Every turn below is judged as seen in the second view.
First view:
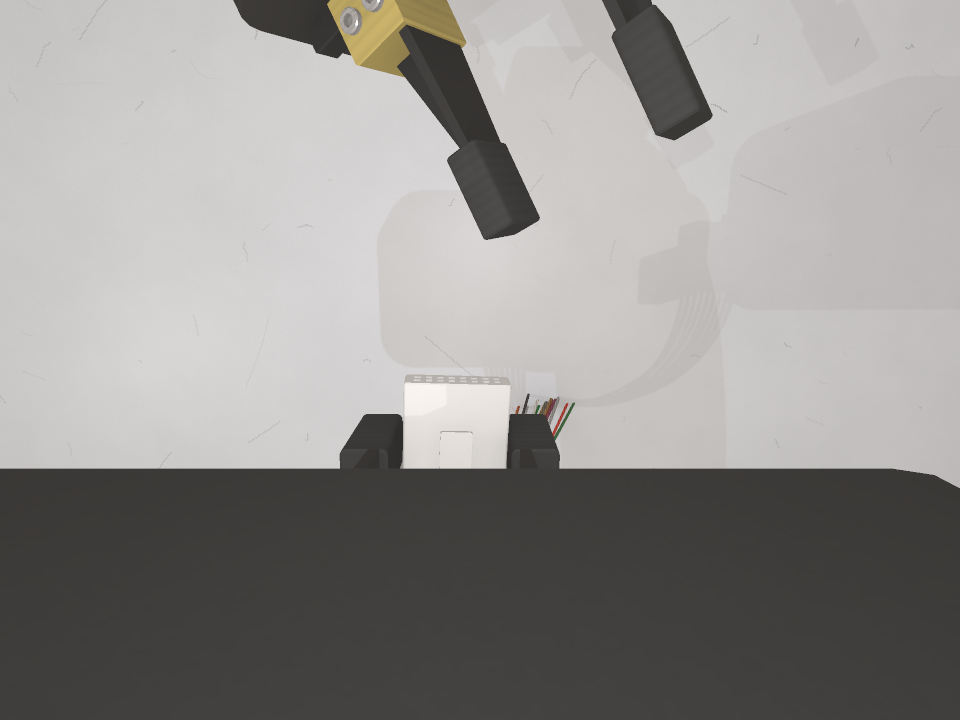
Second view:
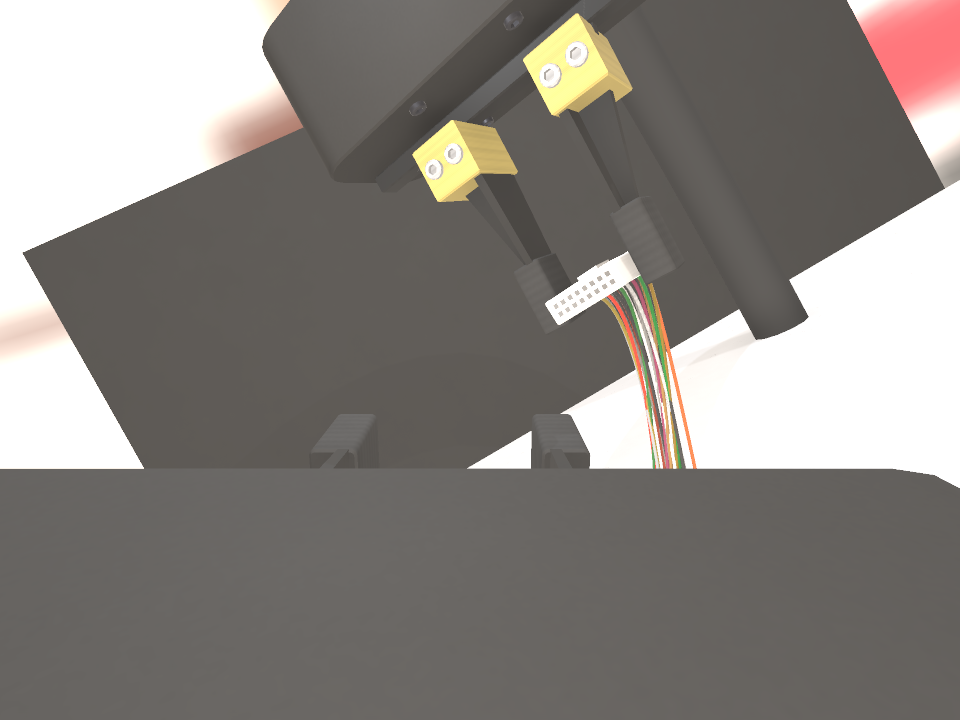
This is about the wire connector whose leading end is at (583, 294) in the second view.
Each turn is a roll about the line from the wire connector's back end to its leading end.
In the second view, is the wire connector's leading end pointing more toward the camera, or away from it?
Toward
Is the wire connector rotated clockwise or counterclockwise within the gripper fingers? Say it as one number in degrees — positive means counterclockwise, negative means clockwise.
4
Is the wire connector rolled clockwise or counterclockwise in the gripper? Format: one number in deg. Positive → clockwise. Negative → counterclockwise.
-4
